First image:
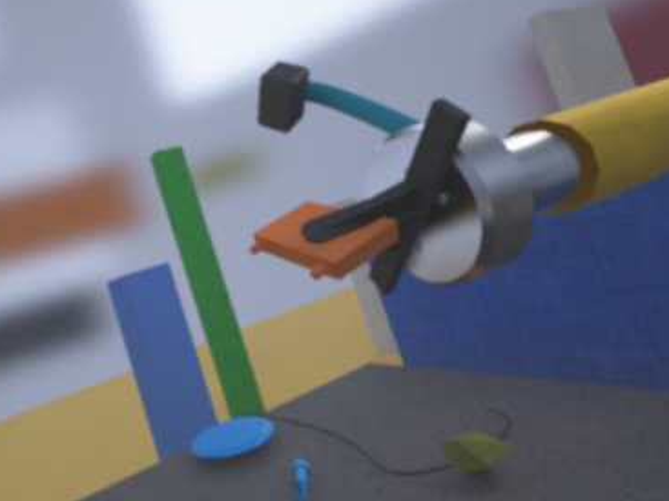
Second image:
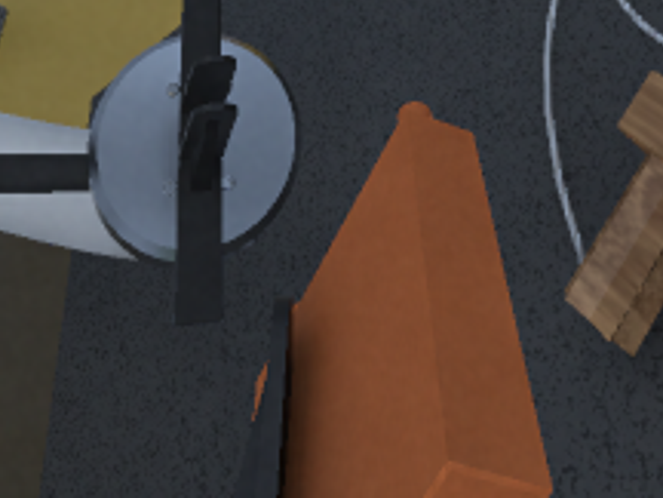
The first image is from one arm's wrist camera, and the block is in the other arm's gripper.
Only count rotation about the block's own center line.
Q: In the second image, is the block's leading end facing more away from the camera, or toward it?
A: Away
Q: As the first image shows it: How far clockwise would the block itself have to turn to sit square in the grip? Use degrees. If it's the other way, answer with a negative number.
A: 24
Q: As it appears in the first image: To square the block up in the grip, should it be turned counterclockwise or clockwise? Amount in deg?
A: 24° clockwise
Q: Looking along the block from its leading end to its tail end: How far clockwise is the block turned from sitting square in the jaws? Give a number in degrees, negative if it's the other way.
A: -24
